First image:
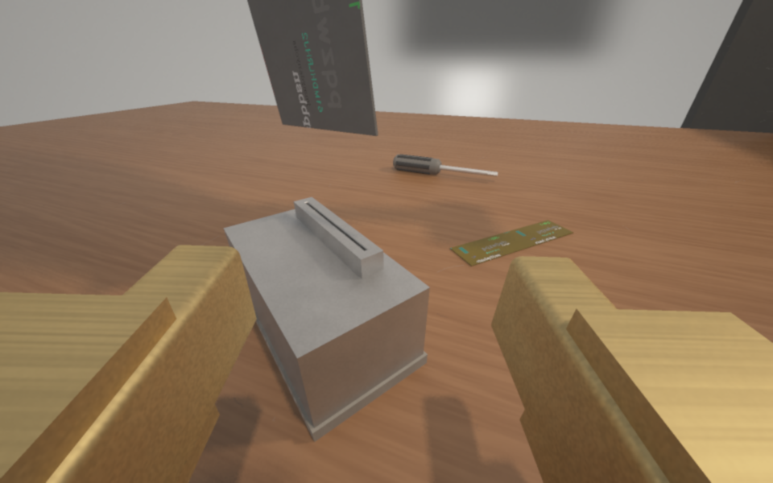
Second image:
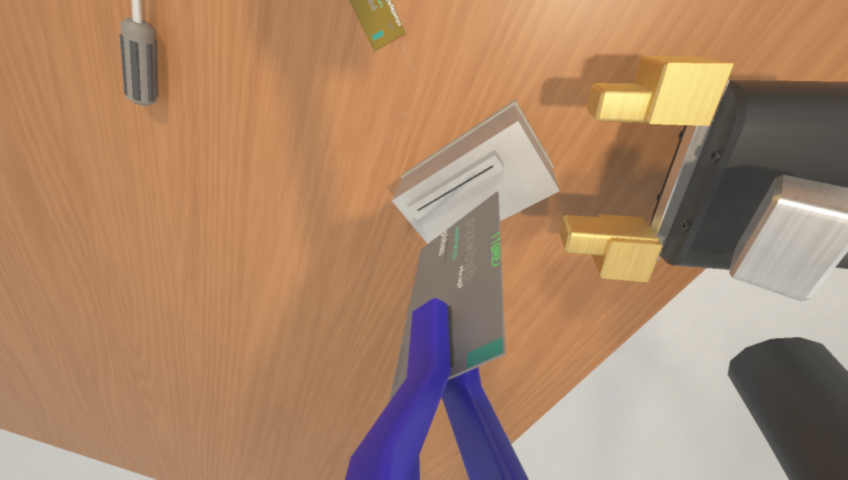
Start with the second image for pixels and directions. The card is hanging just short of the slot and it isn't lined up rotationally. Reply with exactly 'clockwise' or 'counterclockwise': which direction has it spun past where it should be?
counterclockwise
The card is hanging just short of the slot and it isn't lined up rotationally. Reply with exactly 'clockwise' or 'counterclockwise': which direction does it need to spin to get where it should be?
clockwise
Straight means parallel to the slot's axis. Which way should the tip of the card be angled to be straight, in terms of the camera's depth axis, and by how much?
Away from the camera, 6°
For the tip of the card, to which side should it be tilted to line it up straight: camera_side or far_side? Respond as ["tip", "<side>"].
["tip", "far_side"]
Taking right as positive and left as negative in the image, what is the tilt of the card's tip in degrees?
-2°
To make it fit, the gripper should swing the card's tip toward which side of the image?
Right
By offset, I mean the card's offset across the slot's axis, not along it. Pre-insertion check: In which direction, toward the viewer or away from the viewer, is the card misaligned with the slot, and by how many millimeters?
Toward the viewer, 2.1 mm
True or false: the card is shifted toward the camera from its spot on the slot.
True
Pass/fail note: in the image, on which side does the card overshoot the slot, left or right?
Right
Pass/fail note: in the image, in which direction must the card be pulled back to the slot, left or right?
Left
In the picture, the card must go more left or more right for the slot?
More left
